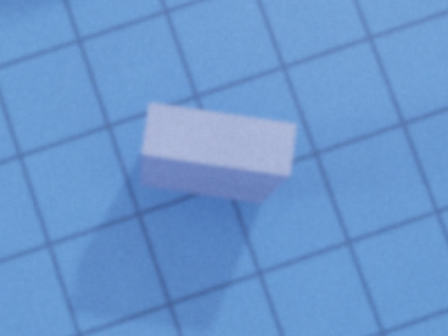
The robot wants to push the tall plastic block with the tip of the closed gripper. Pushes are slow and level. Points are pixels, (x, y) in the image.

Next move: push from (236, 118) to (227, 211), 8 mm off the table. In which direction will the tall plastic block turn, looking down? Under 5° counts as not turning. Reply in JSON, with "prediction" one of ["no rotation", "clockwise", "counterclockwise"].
{"prediction": "clockwise"}

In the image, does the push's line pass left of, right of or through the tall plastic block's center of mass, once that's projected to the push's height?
Right of it

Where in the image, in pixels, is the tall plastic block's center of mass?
(211, 157)

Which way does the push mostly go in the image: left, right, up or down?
down
